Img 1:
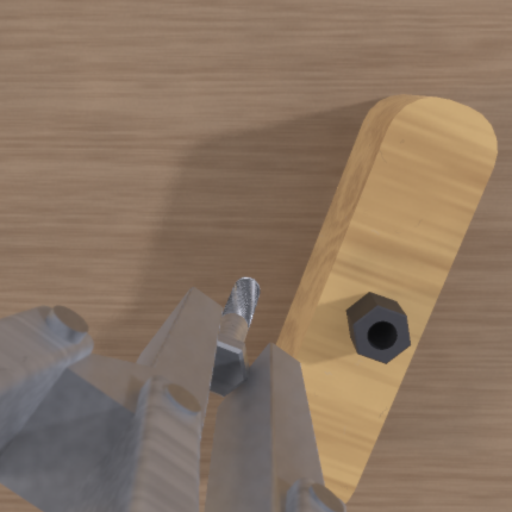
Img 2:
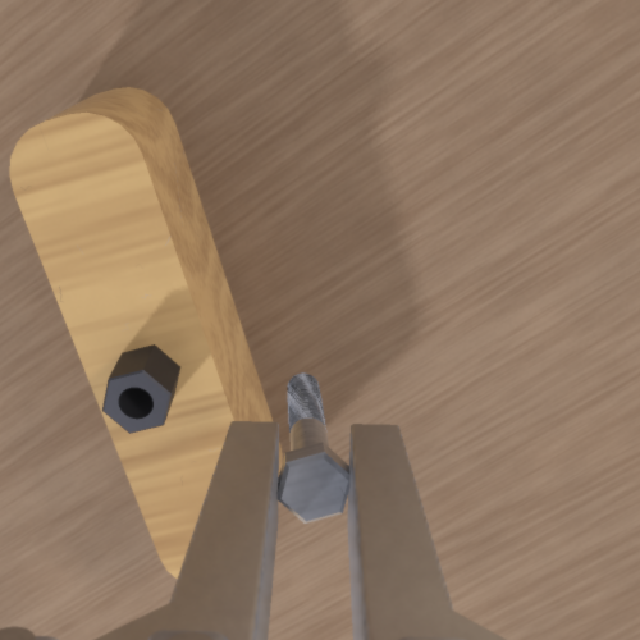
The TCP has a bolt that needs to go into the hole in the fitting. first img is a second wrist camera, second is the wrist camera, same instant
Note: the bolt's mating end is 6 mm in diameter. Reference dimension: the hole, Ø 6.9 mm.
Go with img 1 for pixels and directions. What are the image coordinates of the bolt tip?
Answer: (246, 289)
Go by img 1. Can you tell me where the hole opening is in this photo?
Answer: (382, 335)
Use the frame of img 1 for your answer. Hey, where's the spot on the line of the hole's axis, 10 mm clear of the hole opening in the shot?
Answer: (389, 349)
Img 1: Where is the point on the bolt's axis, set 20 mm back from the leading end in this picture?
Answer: (235, 321)
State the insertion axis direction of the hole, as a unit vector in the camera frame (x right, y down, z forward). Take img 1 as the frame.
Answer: [0.03, -0.21, 0.98]
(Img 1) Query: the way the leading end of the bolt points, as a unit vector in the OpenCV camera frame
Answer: [0.15, -0.28, 0.95]
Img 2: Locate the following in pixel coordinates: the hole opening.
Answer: (135, 403)
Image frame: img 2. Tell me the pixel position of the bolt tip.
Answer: (303, 387)
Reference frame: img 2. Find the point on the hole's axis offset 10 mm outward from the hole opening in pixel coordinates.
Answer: (125, 427)
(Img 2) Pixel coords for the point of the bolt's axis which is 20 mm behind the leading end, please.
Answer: (307, 427)
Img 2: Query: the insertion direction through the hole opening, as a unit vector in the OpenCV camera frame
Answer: [0.03, -0.35, 0.94]
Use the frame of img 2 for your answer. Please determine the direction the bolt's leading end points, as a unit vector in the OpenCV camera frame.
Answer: [-0.03, -0.23, 0.97]
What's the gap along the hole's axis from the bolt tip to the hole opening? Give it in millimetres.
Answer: 8.4 mm
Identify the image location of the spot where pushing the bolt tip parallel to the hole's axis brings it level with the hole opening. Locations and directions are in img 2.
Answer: (304, 368)
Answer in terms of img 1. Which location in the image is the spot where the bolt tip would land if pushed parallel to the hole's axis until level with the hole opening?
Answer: (246, 280)
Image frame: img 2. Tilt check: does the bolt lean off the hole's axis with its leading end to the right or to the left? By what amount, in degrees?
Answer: 1° left
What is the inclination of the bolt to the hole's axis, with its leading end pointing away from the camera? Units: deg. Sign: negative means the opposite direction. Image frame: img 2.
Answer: 8
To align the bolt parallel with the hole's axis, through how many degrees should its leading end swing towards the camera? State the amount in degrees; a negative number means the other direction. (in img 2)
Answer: 8
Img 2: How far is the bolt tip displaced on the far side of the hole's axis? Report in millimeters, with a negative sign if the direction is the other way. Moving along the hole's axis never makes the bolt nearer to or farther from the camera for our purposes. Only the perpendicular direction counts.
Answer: -15.7
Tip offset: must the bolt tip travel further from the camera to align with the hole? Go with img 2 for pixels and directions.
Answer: yes
